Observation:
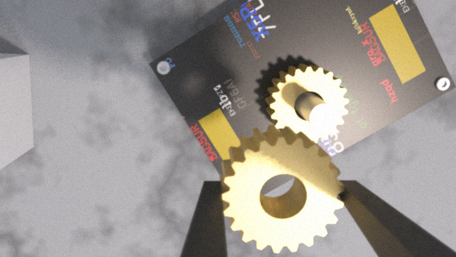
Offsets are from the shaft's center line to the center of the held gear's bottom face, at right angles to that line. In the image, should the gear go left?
No
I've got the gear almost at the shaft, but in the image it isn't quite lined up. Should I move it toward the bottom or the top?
top
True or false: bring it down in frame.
False
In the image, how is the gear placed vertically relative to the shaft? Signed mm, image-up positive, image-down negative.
-13 mm
